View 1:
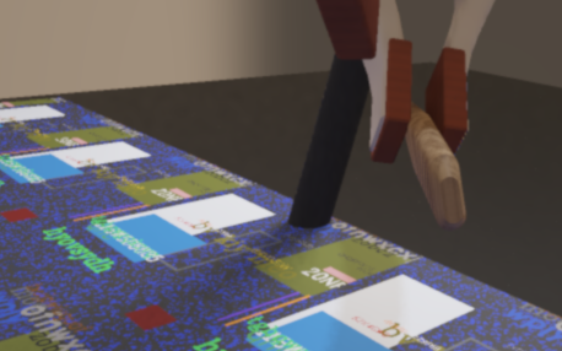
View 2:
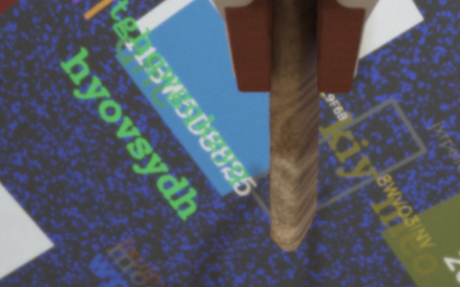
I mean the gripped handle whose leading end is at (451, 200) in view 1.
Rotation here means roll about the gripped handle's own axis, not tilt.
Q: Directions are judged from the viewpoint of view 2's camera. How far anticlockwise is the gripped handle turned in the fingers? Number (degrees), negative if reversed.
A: -19

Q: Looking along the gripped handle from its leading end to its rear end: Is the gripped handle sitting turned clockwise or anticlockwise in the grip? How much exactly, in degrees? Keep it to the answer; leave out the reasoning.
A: 19° anticlockwise
